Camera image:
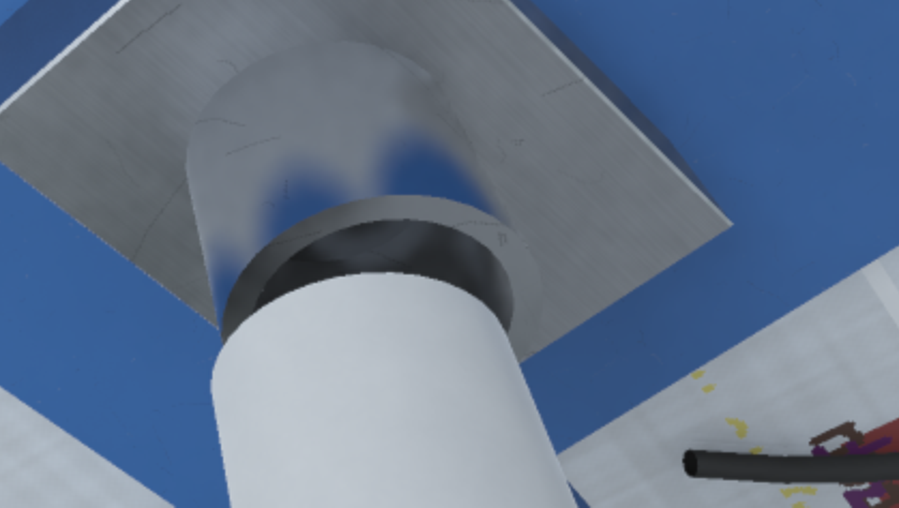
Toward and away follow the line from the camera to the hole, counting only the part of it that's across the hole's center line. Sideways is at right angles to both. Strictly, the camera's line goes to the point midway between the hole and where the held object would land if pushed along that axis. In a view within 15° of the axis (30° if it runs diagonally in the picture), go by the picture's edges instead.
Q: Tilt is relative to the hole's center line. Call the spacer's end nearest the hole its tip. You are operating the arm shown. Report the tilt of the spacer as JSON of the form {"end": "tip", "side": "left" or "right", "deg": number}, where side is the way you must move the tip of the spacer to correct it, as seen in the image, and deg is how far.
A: {"end": "tip", "side": "left", "deg": 2}
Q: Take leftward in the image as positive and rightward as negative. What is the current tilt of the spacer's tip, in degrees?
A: -2°
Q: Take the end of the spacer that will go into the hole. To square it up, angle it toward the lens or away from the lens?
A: Away from the lens
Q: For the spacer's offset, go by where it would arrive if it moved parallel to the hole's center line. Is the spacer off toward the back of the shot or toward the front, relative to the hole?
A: Toward the front
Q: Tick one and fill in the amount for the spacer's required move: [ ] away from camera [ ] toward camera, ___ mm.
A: Away from camera, 12.4 mm
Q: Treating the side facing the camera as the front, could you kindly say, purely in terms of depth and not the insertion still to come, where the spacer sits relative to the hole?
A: In front of it
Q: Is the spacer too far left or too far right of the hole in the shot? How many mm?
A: Left, 3.9 mm
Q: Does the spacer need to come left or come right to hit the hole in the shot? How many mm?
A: Right, 3.9 mm
